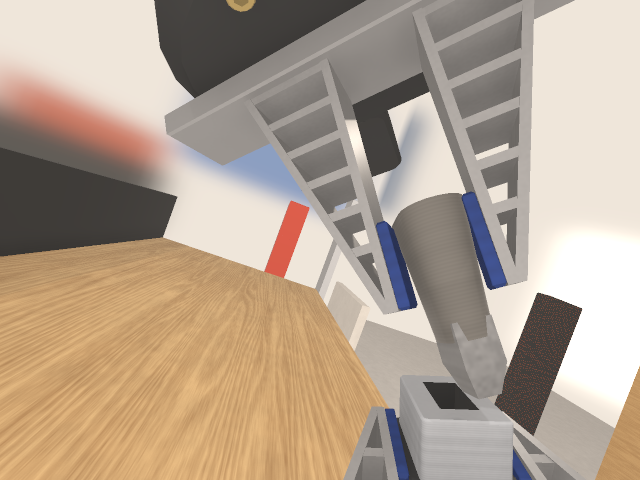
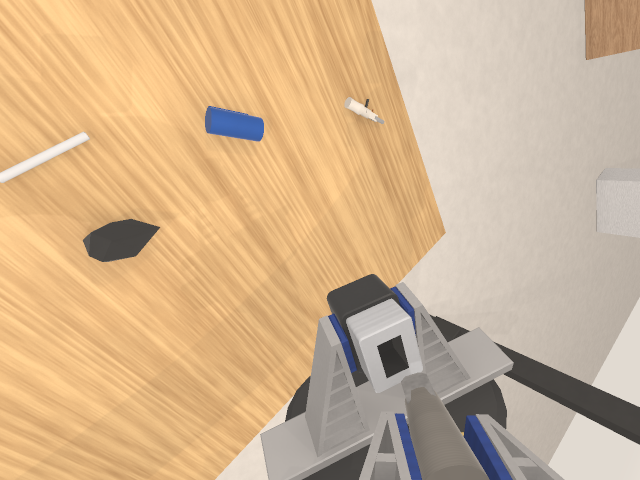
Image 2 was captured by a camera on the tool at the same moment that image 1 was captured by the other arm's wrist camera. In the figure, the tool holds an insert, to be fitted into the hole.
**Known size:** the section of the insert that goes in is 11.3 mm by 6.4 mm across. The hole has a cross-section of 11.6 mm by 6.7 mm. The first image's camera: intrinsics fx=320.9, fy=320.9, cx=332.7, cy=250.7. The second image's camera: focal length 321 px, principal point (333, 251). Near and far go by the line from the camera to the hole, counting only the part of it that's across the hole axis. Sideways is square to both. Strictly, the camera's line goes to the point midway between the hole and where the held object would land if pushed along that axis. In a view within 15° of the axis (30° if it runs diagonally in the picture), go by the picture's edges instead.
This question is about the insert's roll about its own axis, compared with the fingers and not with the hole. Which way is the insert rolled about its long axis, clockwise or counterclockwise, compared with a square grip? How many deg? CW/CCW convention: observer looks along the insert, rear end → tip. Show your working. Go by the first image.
Across its tip, its midline runs from (470, 395) to (491, 389)
Square in the fingers, that would run from (469, 394) to (493, 390)
So it's rolled about 21° counterclockwise
Answer: Counterclockwise, 21 degrees

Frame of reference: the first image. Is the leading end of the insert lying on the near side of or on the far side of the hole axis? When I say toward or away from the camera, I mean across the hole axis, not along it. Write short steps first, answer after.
The first image: tip at (481, 392), hole at (448, 394)
The second image: tip at (415, 384), hole at (393, 357)
Let g be the gap along the axis, d the offset away from the first image's camera, and s the offset to the right in the first image
s ≈ 5.3 mm
In the first image it looks 1.1 mm out along the axis: 0.93 g + 0.37 d - 0.02 s = 1.1
In the second image it looks 8.6 mm out along the axis: 0.73 g - 0.55 d + 0.41 s = 8.6
Solving: g = 3.9 mm, d = -6.5 mm
Answer: Near side

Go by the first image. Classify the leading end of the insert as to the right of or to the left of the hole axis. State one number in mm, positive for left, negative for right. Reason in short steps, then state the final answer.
Tip at (481, 392), hole at (448, 394)
Gap along the axis ≈ 3.9 mm
Pushed straight in, it lands at (480, 416)
Its miss has a component of 33.2 px right
Scale that way ≈ 6.24 px/mm
Offset = 33.2 / 6.24 = 5.3 mm
Answer: -5.3

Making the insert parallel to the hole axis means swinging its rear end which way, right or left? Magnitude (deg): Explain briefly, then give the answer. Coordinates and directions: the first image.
Tip at (481, 392)
30 mm back along its center line: (427, 222)
If it were straight, that would be at (485, 209)
The difference has a component of 57.7 px left
At about 6.11 px/mm, that's 57.7 / 6.11 = 9.4 mm
Its rear end leans asin(9.4 / 30) = 18° that way, so its tip points right
Answer: Right, 18 degrees

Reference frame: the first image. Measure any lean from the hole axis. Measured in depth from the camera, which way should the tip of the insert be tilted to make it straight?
Away from the camera

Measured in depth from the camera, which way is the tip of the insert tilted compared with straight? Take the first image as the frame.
Toward the camera
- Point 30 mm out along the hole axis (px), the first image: (451, 235)
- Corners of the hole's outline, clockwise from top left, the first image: (422, 381), (455, 382), (479, 410), (439, 408)
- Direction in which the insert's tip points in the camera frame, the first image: [0.22, 0.95, -0.23]
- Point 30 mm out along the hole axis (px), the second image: (472, 465)
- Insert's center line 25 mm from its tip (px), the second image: (447, 470)
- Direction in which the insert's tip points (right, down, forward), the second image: [0.02, -0.22, 0.97]
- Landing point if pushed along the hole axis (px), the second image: (408, 374)
